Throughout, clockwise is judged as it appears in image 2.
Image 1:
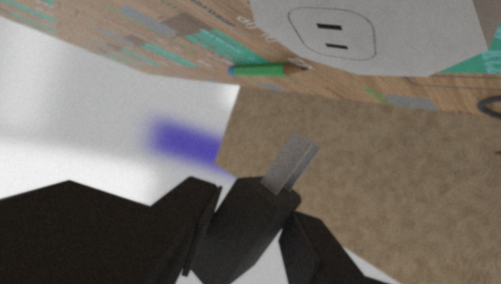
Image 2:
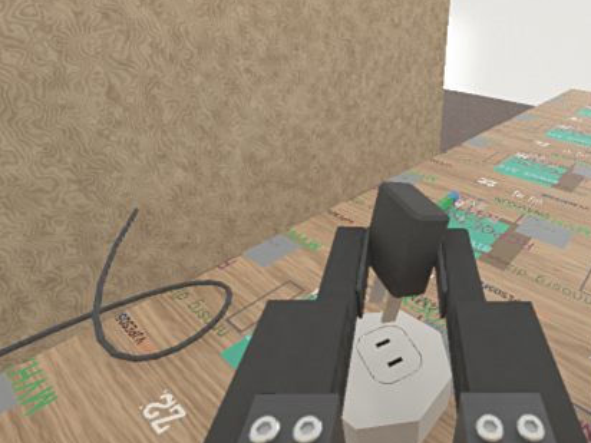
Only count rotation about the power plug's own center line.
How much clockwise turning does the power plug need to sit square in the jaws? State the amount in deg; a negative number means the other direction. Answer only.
28.7
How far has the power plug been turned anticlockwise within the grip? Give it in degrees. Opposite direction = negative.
28.7
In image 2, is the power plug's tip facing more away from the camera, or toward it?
away
